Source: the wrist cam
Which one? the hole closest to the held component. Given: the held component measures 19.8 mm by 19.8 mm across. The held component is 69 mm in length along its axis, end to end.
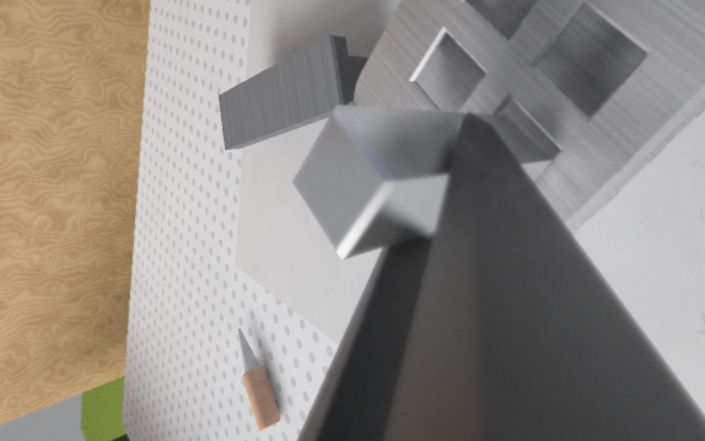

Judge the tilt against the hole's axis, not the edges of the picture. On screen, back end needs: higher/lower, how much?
Lower, 2.0°

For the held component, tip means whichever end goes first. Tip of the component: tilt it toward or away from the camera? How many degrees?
Toward, 4.5°

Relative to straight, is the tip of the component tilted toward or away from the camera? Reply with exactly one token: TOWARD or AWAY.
AWAY

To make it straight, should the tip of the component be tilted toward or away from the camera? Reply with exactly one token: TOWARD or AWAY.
TOWARD

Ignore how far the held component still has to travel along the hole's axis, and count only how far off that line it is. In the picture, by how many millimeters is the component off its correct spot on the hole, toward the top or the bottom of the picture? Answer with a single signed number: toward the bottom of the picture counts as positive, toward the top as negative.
+3.6 mm

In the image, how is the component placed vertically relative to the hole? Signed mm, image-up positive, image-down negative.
-3.6 mm

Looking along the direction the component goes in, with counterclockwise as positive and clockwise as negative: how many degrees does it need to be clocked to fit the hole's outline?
-2.6°
